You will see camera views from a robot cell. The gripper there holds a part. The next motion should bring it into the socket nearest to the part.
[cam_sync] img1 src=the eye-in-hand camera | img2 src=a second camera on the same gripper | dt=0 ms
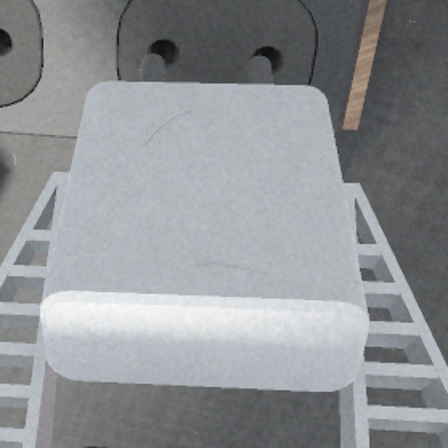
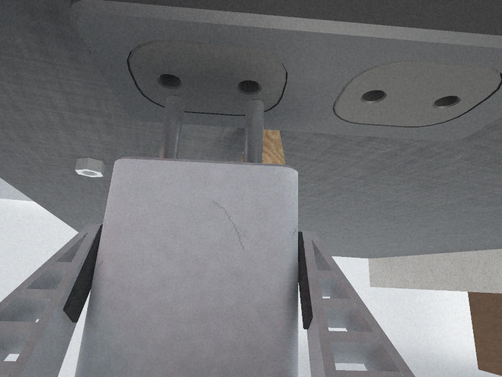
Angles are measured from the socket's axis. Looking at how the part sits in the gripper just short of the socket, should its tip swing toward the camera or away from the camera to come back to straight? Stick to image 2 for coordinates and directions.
Its tip should swing 2.3° toward the camera.
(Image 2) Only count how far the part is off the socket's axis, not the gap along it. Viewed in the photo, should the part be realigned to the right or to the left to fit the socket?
Left
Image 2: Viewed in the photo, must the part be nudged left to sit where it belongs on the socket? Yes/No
Yes
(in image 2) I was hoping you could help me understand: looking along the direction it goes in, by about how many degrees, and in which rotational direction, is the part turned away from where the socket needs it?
2.9° counterclockwise
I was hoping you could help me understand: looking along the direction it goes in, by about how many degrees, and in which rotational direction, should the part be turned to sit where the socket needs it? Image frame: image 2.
2.9° clockwise
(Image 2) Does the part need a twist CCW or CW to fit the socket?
It needs a 2.9° twist CW.
